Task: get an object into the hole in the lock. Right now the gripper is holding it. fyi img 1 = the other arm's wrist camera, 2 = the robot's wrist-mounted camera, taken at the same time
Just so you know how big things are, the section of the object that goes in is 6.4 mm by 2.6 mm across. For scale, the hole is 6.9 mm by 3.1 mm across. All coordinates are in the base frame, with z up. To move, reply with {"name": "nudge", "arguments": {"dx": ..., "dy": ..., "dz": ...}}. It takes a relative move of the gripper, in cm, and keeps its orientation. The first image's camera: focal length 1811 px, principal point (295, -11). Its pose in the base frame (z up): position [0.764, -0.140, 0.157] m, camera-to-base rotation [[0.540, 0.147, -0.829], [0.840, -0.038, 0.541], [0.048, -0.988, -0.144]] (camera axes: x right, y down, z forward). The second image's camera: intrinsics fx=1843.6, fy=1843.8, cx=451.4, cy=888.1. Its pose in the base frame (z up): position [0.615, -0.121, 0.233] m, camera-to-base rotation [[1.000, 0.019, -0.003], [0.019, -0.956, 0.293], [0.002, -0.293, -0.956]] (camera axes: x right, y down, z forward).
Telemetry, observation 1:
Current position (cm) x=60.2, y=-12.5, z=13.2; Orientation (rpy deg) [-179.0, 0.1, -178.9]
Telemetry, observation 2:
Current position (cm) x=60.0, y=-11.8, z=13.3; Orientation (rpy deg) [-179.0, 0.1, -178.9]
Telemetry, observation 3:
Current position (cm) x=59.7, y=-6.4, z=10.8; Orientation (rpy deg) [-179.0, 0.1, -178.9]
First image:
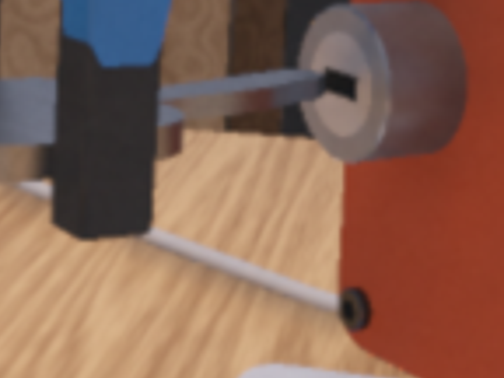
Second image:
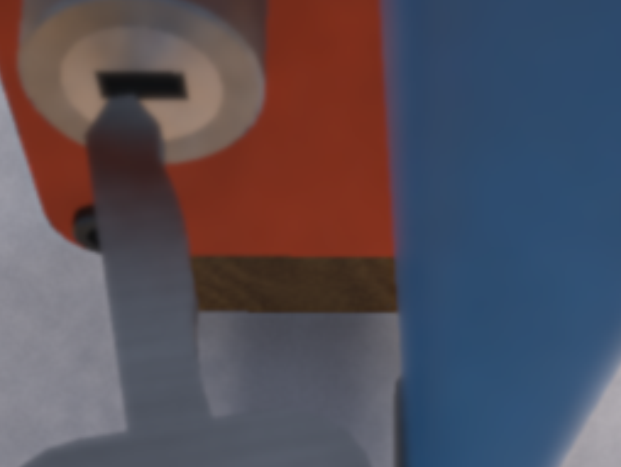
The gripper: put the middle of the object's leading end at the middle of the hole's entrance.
{"name": "nudge", "arguments": {"dx": 0.1, "dy": 0.2, "dz": 0.0}}
